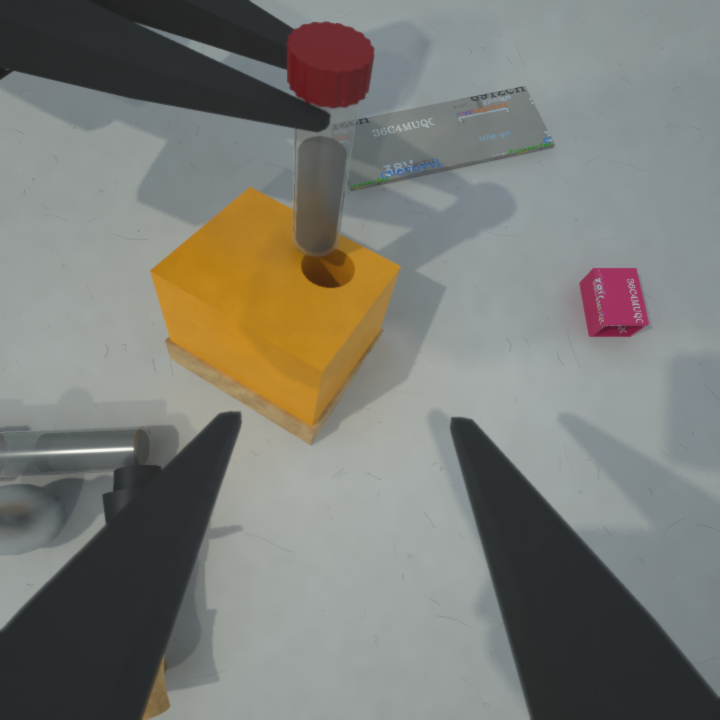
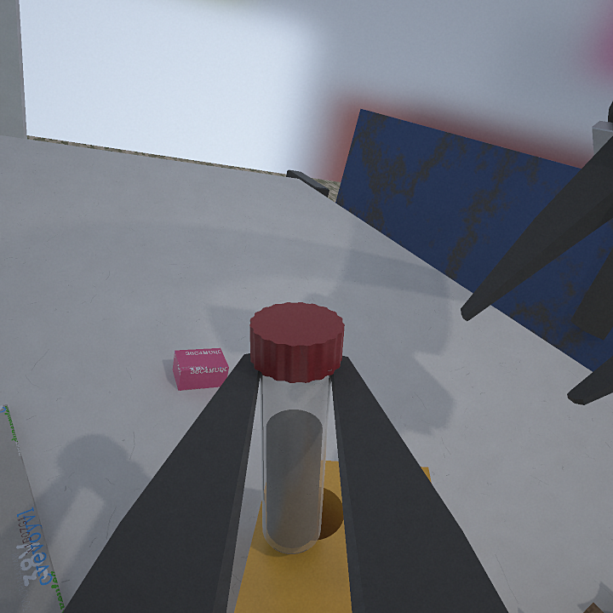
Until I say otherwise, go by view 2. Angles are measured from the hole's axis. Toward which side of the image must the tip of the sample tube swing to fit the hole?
Right
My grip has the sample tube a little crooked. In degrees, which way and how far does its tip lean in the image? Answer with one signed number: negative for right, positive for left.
4°
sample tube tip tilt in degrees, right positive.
-4
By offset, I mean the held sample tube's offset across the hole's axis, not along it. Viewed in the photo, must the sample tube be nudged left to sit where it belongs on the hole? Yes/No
No
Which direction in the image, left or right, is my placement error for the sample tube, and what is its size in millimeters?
Left, 8 mm
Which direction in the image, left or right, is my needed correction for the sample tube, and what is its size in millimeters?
Right, 8 mm
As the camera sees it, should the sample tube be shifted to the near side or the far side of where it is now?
the far side
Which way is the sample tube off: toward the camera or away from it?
Toward the camera, 9 mm.
